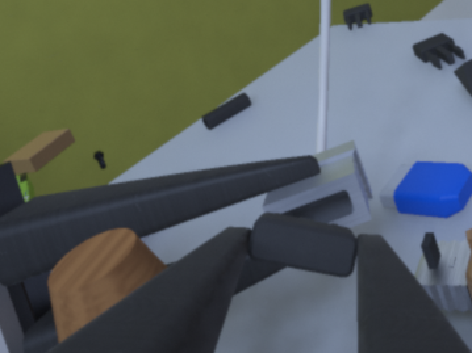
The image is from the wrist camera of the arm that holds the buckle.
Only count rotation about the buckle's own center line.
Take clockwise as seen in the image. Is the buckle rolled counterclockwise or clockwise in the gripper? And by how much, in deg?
clockwise, 8 deg

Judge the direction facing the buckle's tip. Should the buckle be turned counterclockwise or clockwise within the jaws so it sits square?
clockwise

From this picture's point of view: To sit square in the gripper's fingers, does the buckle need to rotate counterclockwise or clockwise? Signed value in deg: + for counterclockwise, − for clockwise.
8

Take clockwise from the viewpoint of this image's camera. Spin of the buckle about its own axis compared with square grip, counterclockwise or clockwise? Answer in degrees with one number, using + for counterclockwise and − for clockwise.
-8
